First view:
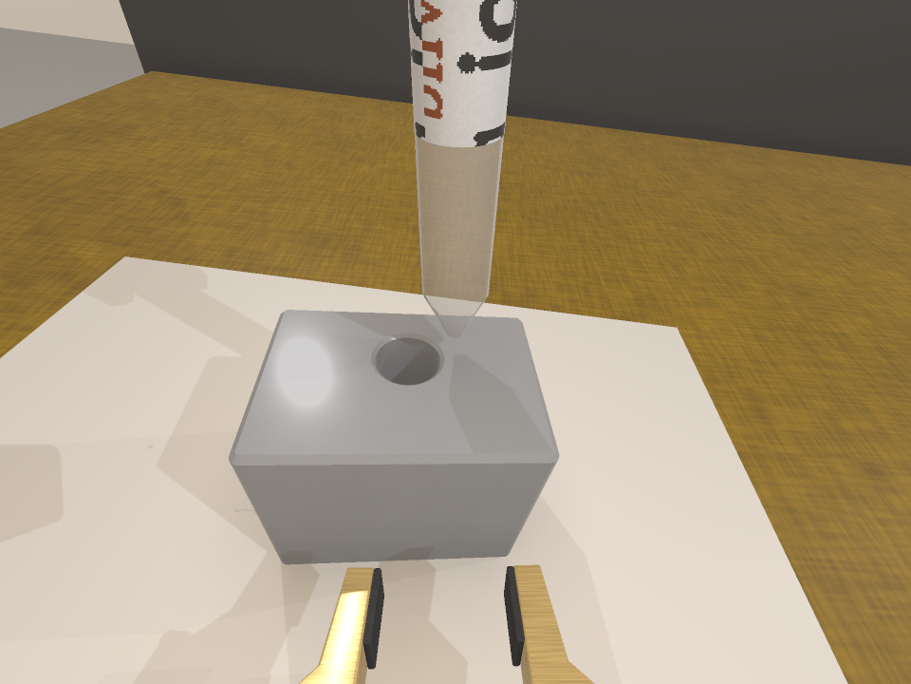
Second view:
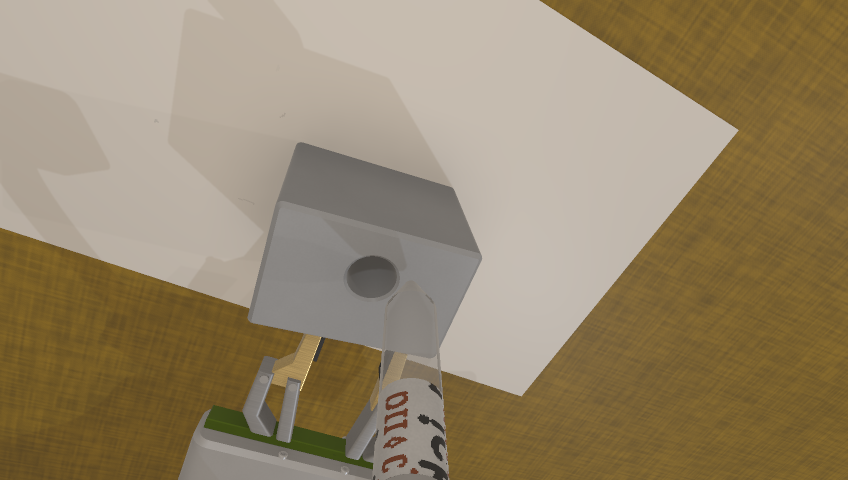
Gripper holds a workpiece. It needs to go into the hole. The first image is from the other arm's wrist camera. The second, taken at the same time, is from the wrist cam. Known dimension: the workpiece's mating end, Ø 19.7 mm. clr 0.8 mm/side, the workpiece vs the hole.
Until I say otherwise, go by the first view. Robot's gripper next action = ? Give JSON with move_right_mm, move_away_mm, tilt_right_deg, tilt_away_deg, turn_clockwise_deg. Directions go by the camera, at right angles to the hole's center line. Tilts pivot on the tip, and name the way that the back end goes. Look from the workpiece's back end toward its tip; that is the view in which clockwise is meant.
{"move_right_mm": -14.2, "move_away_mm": -6.9, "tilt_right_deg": 5, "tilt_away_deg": 2, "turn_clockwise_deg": 0}
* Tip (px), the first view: [454, 332]
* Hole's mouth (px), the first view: [408, 357]
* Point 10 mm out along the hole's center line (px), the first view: [409, 334]
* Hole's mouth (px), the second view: [371, 279]
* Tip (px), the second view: [410, 285]
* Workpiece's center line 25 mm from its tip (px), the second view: [410, 324]
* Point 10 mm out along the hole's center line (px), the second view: [372, 293]
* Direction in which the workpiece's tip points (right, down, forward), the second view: [-0.02, -0.49, 0.87]
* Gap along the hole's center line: 7 mm
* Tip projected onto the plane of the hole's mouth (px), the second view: [409, 276]
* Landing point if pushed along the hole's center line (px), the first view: [452, 346]

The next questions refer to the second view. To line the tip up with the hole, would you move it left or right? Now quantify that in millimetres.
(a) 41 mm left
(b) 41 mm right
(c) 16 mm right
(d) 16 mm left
d
